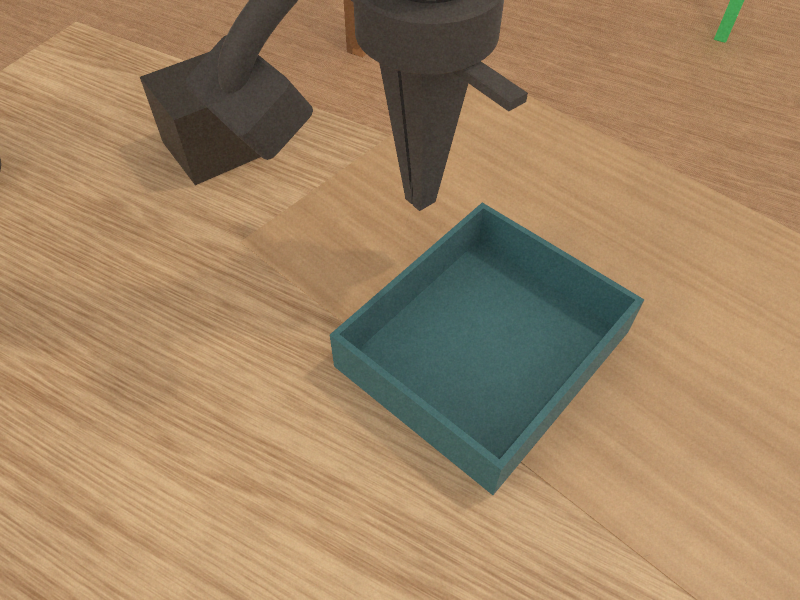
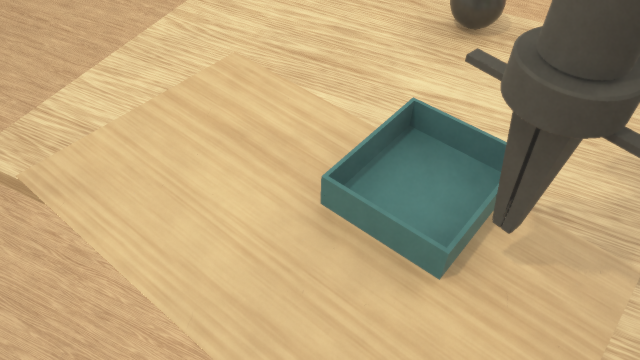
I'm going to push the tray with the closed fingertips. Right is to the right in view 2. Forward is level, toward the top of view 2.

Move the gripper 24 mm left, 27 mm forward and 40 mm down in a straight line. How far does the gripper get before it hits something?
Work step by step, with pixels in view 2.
Path of the gripper's tip: (505, 223) to (454, 227)
Height above the table: 51 mm to 11 mm
After 23 mm, a finger hits the tray at (479, 215).
Answer: About 23 mm
